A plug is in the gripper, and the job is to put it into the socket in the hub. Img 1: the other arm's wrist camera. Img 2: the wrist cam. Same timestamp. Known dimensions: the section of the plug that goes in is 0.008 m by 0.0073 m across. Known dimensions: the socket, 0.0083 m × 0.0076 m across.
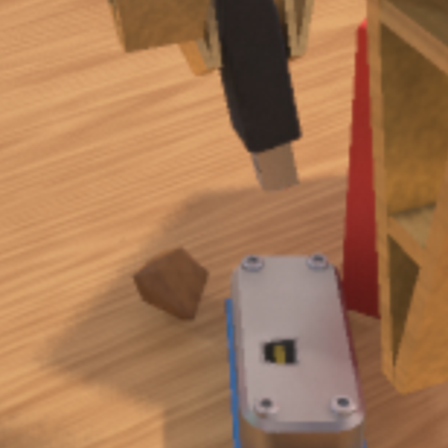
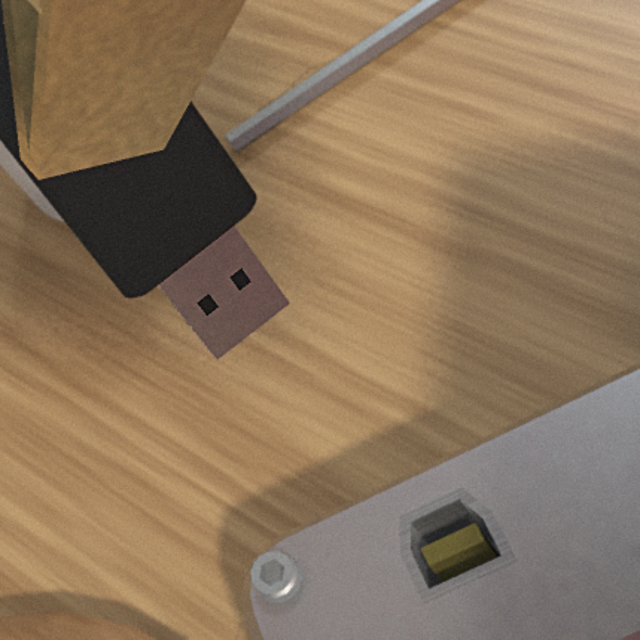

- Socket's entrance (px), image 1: [280, 352]
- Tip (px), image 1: [277, 180]
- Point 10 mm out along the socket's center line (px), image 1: [281, 318]
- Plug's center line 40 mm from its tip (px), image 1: [240, 10]
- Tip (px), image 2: [235, 312]
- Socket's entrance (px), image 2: [449, 541]
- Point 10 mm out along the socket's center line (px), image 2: [418, 502]
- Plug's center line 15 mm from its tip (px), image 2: [153, 201]
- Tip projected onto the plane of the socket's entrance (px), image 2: [418, 536]
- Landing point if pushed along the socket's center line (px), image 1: [272, 360]
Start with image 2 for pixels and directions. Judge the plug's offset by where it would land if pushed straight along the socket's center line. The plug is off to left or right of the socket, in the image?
Left
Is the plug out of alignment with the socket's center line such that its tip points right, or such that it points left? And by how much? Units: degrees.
Right, 3 degrees
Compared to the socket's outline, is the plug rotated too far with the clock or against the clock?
against
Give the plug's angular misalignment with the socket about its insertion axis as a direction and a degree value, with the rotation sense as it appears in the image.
anticlockwise 15 deg
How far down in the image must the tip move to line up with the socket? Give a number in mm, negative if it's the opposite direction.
1.5
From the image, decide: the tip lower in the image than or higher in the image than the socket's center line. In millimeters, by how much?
Higher, 1.5 mm
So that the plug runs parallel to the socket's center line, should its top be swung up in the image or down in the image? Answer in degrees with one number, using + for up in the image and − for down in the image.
-11
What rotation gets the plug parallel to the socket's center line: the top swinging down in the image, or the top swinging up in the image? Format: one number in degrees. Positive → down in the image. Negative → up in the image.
11
